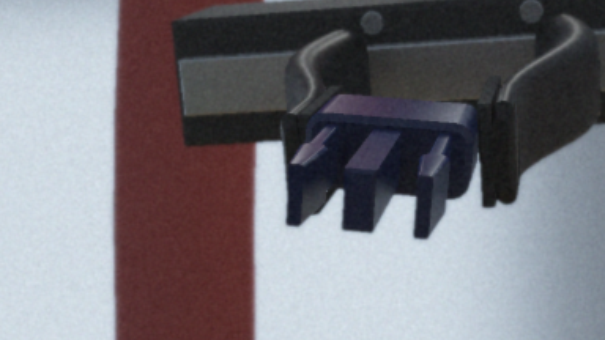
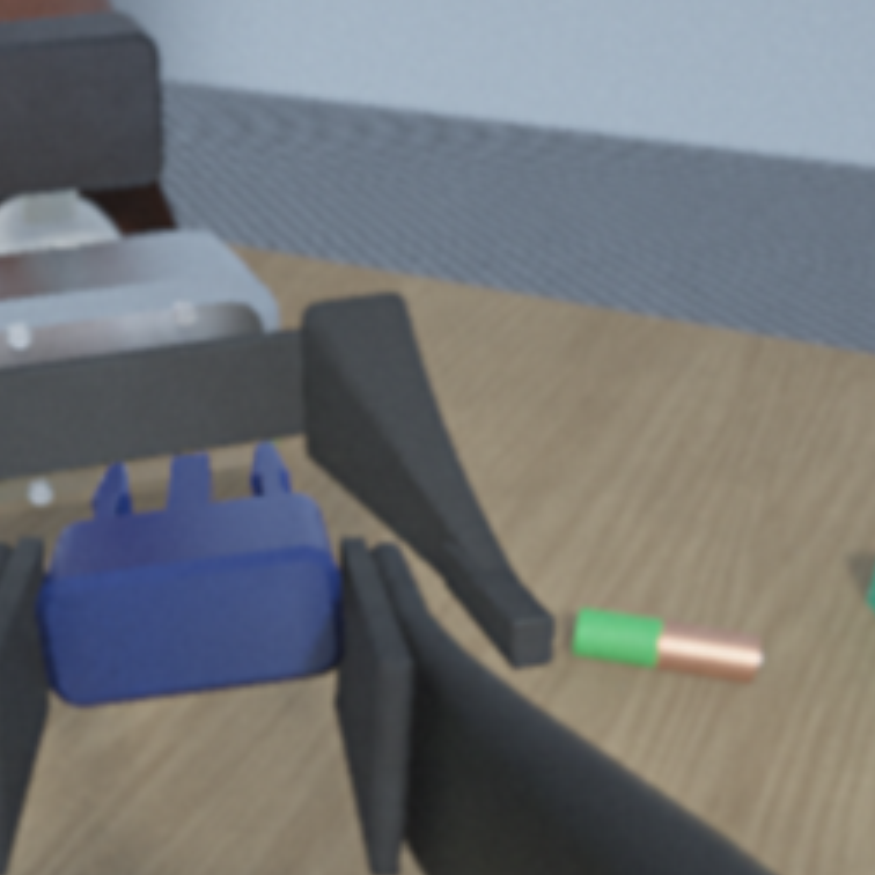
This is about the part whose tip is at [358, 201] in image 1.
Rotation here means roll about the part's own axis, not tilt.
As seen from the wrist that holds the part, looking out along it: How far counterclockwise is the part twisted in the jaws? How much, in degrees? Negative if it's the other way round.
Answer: 8
